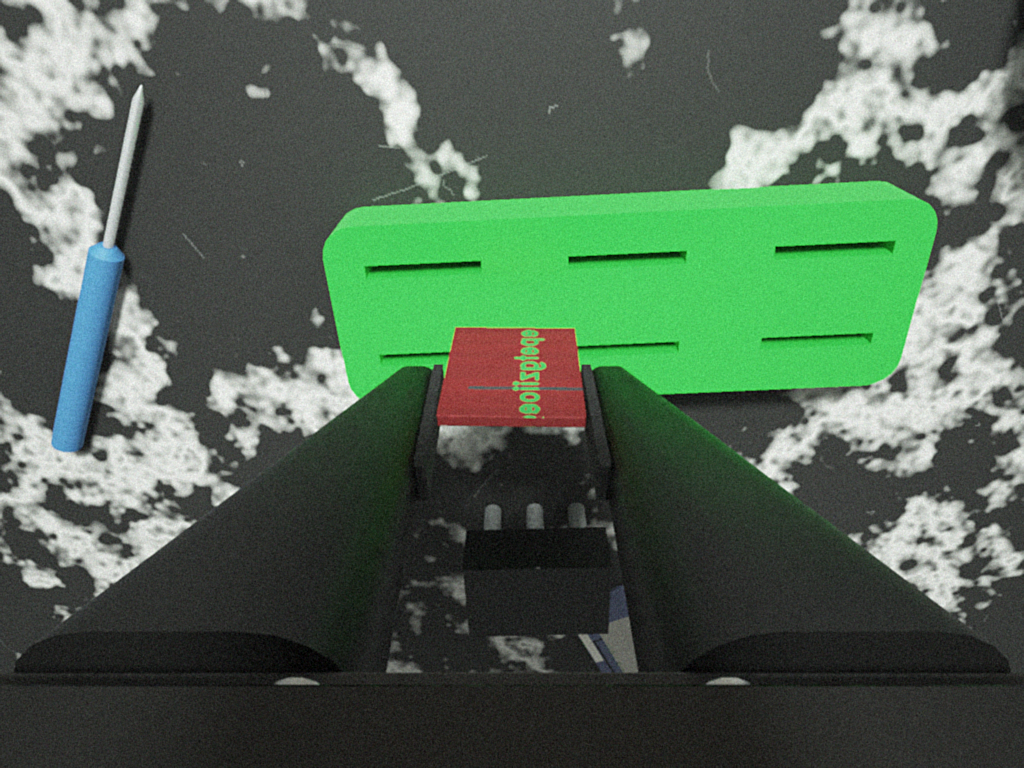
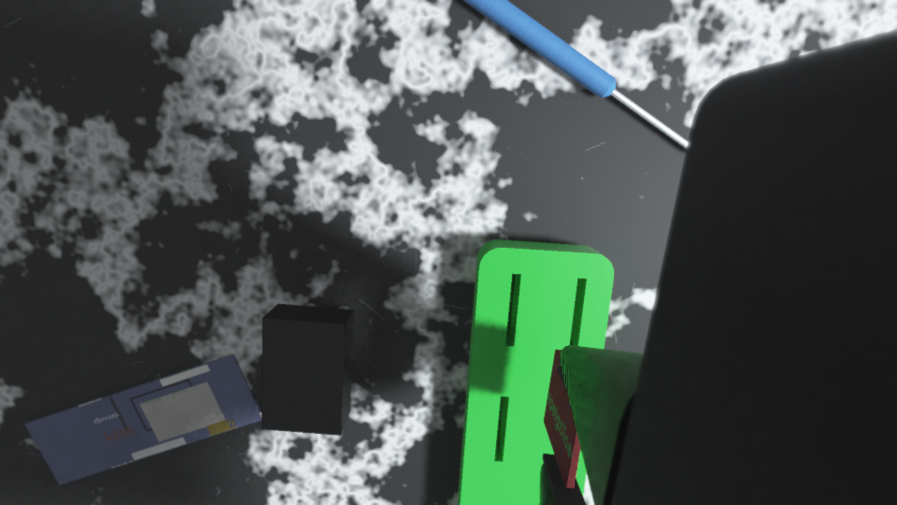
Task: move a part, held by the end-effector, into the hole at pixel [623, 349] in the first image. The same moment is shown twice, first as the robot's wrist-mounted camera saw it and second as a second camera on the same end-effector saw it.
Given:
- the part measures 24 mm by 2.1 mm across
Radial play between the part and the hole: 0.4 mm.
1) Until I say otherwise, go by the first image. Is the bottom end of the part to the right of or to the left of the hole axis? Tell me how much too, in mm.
22.1 mm left

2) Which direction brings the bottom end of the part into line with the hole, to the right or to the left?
right

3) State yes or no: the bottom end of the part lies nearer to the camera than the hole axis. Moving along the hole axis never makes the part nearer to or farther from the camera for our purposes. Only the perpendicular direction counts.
yes

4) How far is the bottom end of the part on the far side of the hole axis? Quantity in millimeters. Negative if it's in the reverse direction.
-15.6

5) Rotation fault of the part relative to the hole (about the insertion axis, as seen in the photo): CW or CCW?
CW

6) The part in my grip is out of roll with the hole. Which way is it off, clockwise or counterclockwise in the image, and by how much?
Clockwise, by 3°.

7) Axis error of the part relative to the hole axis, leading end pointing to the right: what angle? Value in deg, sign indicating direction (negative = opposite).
1
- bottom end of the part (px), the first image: [515, 331]
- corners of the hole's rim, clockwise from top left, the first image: [568, 346], [679, 341], [678, 352], [568, 357]
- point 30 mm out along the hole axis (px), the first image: [646, 423]
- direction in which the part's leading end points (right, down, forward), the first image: [0.02, -0.52, 0.86]
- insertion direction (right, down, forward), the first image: [0.00, -0.50, 0.86]
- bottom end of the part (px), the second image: [552, 385]
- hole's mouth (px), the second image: [501, 429]
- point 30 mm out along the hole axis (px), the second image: [512, 488]
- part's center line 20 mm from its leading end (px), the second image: [566, 419]
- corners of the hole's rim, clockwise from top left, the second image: [500, 396], [509, 396], [502, 461], [494, 461]
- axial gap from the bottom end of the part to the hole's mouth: 13.4 mm
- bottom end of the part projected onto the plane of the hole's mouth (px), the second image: [544, 366]
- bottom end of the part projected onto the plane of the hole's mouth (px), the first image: [514, 304]
